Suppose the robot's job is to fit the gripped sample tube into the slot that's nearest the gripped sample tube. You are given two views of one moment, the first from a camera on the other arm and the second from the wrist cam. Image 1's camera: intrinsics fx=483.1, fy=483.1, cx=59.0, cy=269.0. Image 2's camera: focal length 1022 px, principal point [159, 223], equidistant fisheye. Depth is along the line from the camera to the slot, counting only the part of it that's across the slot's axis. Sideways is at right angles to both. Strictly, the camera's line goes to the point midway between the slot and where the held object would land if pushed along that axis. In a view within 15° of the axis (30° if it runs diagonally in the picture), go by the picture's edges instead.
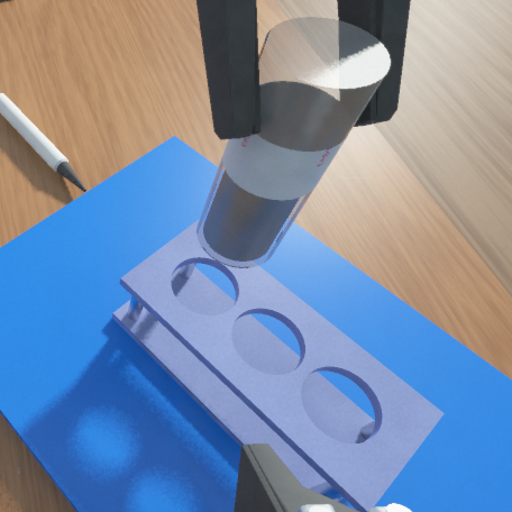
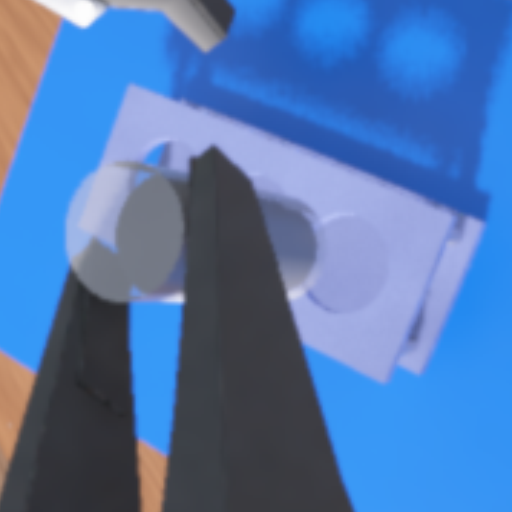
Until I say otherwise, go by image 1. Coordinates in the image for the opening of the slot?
[204, 285]
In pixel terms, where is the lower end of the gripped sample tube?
[235, 237]
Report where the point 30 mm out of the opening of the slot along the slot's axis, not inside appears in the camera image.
[233, 230]
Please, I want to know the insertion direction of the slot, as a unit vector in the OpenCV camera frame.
[-0.01, 0.54, 0.84]
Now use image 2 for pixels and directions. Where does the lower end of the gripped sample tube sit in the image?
[278, 248]
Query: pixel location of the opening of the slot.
[342, 263]
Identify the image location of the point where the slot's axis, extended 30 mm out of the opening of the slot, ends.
[284, 260]
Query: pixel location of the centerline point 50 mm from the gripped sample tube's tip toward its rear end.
[144, 233]
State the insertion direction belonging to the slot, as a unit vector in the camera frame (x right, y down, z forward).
[0.54, 0.06, 0.84]
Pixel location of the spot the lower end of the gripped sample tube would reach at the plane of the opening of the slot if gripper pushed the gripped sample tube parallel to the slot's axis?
[337, 253]
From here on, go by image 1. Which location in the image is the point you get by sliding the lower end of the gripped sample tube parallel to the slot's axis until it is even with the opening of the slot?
[206, 292]
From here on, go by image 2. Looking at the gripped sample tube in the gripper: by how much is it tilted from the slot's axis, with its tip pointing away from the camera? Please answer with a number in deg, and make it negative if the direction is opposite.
1
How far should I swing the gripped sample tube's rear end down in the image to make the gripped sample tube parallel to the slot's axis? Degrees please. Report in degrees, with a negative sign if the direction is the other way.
1
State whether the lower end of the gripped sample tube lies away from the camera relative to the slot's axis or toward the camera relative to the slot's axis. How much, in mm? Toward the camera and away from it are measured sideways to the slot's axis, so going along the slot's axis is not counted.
Away, 1.4 mm
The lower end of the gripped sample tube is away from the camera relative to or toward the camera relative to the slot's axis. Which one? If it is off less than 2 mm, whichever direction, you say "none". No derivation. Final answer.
none
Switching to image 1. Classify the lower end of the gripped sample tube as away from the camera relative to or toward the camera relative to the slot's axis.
Toward
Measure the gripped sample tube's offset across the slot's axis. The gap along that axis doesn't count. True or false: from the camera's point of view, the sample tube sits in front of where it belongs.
True
